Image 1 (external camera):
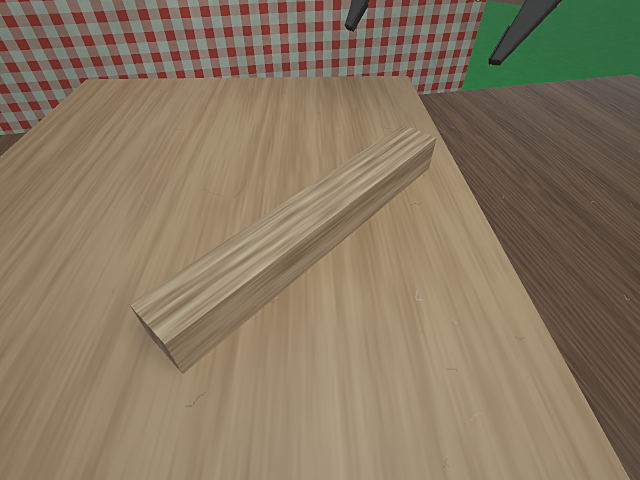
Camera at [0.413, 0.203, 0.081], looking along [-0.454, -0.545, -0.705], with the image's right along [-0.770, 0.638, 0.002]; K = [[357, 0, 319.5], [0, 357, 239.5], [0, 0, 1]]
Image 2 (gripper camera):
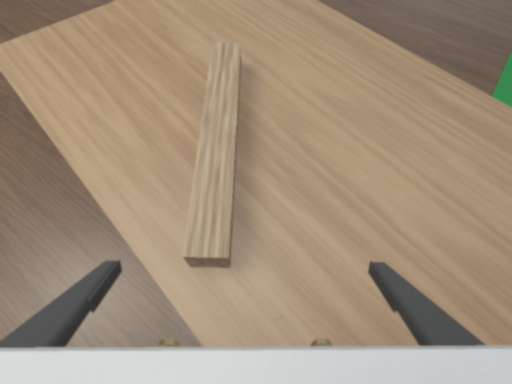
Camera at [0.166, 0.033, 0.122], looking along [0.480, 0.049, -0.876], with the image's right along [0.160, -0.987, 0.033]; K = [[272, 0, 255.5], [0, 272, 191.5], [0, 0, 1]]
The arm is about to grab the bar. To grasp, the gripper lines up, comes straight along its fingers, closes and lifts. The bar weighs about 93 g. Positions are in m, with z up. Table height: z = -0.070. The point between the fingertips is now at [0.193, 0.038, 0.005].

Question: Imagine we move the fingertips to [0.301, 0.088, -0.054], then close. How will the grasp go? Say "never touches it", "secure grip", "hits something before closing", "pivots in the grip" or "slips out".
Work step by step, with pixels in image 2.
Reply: Open fingertips: [144, 141] and [273, 143]
Their height above the table: 0.016 m
Way in: clear.
The fingers overlap it by 0.020 m from their tips.
Width at the pads: 0.028 m
Once gripped, the pads press on it head-on.
Weight: about 93 g
Center of mass: [220, 135]
The pads can hold that.
Answer: secure grip
